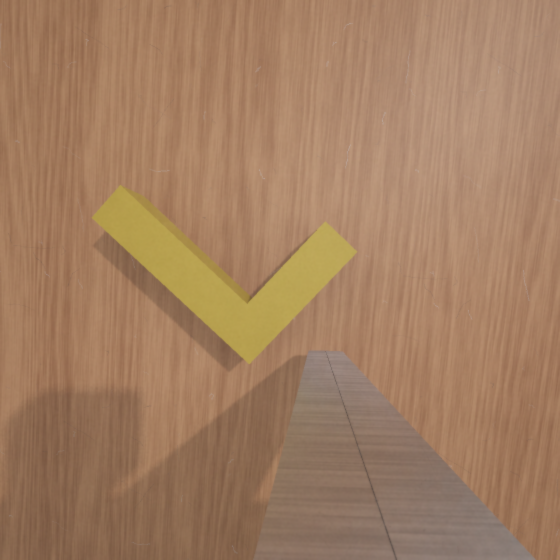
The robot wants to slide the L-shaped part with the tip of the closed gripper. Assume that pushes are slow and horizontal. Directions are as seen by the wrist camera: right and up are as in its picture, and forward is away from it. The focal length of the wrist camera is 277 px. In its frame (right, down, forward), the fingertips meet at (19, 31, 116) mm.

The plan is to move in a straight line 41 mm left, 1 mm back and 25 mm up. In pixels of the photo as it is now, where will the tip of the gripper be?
(227, 294)

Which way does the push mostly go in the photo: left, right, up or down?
left

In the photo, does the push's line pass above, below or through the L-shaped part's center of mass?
Below it

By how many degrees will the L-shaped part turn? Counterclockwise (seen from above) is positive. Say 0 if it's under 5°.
-18
